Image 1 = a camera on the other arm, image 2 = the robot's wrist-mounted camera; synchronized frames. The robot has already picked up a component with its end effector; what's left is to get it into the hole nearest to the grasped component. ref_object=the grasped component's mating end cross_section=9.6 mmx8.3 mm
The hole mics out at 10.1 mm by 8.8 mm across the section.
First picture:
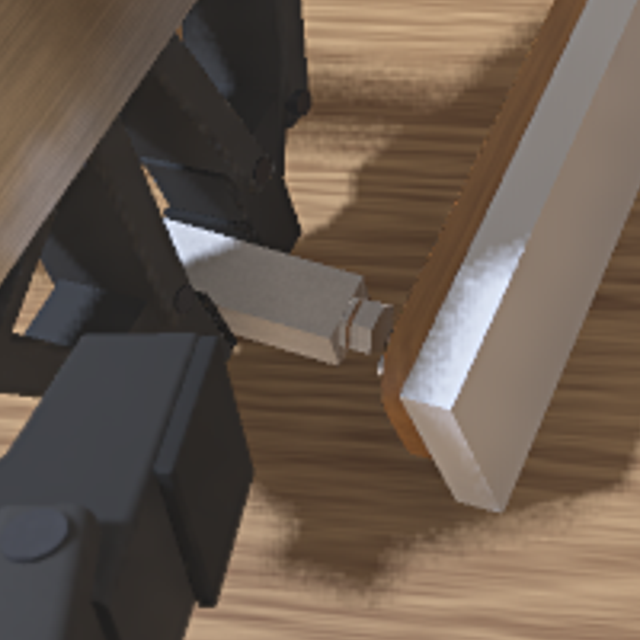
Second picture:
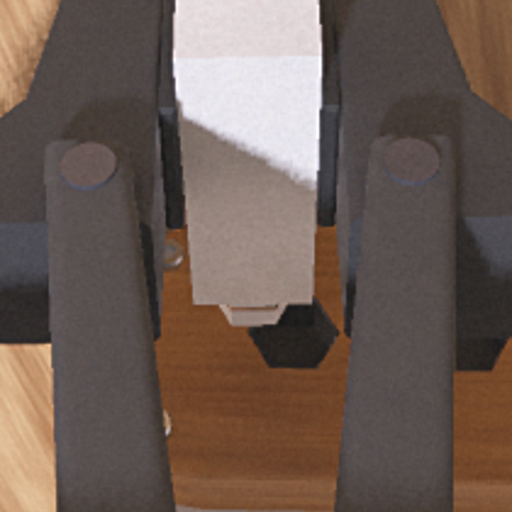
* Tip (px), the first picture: (381, 330)
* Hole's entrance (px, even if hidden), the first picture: (447, 324)
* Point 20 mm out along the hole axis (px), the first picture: (341, 298)
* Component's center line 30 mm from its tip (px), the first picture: (219, 282)
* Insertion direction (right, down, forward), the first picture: [0.94, 0.20, -0.26]
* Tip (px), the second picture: (253, 292)
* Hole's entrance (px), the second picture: (293, 332)
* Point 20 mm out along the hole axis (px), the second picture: (295, 225)
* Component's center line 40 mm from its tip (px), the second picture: (248, 72)
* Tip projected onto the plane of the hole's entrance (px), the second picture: (253, 341)
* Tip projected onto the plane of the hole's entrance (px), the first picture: (434, 343)

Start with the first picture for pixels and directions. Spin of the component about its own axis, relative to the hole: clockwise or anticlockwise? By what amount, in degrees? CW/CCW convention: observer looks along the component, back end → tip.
Anticlockwise, 2 degrees

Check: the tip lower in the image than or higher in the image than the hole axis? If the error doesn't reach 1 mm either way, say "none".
Lower

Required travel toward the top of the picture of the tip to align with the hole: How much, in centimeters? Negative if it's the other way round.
0.36

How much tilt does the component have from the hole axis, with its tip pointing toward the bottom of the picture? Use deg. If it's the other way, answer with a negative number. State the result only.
2

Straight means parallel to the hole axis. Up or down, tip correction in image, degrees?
Up 2°

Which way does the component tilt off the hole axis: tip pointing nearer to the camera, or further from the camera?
Further

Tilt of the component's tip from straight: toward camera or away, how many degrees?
Away, 5°

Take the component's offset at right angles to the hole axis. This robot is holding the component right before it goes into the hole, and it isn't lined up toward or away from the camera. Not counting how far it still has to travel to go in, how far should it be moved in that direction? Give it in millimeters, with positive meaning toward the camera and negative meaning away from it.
-3.2 mm

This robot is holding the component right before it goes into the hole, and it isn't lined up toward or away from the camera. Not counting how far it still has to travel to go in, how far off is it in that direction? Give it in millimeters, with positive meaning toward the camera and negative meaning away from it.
+3.2 mm

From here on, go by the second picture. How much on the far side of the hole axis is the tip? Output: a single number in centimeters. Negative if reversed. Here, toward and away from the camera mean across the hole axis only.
-0.13

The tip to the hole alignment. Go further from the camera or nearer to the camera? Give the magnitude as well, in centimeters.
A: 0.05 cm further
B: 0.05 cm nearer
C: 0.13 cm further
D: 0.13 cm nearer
C
